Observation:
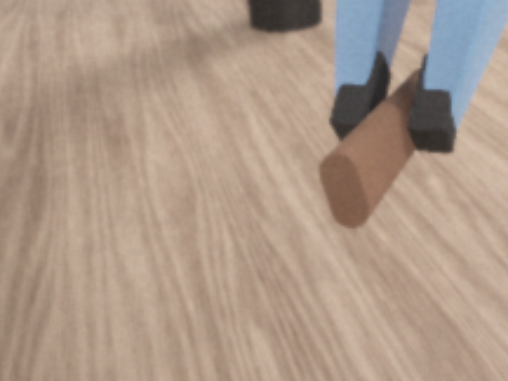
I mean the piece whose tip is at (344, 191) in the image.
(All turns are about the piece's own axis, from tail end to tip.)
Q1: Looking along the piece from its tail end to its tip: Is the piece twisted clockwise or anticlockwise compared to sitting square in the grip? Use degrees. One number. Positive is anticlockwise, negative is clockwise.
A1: -18
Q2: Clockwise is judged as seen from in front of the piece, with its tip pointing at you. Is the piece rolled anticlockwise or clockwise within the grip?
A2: Anticlockwise
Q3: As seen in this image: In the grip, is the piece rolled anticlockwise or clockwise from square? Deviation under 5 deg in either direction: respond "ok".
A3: Anticlockwise
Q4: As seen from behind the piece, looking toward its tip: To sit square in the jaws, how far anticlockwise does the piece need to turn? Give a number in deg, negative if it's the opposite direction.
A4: 18
